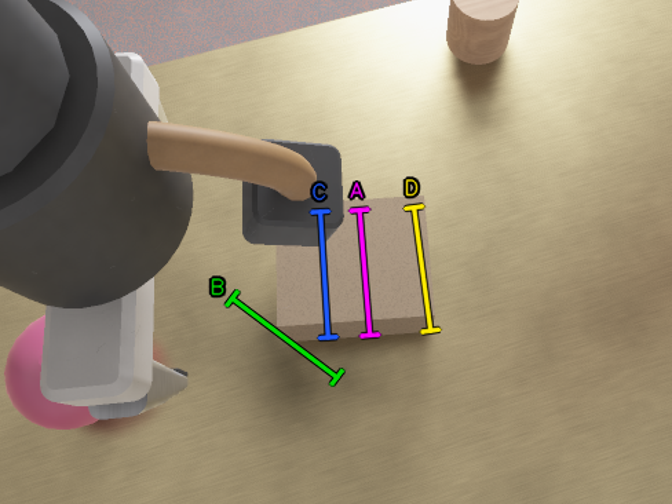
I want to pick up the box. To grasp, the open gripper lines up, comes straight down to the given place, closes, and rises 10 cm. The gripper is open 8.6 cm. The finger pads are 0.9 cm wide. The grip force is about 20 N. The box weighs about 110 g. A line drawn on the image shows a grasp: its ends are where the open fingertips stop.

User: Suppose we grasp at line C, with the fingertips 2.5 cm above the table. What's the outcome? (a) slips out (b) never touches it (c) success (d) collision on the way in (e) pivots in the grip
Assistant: c
